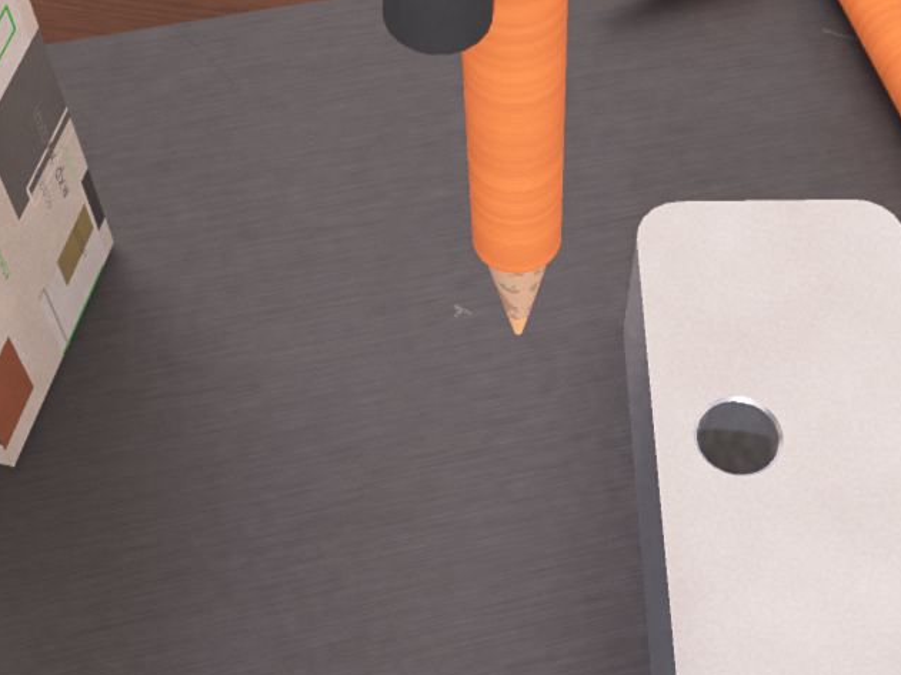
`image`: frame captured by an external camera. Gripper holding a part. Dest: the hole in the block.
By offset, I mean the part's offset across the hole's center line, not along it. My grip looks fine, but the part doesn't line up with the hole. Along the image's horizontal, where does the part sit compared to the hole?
To the left of it.
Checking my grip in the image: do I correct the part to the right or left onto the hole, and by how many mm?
Right, 39.2 mm
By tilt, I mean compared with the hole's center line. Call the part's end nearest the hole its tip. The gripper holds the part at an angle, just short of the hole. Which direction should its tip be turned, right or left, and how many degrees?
Left, 2 degrees
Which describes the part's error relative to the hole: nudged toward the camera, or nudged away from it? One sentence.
It's nudged away from the camera.
